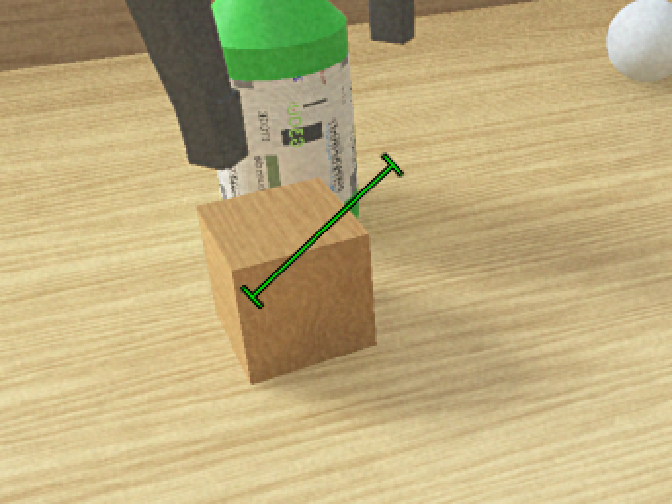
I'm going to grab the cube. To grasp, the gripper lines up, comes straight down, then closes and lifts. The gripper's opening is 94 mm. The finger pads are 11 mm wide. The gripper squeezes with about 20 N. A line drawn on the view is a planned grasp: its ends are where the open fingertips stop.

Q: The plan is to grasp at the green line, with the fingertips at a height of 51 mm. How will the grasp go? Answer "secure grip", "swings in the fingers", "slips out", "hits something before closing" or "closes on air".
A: closes on air
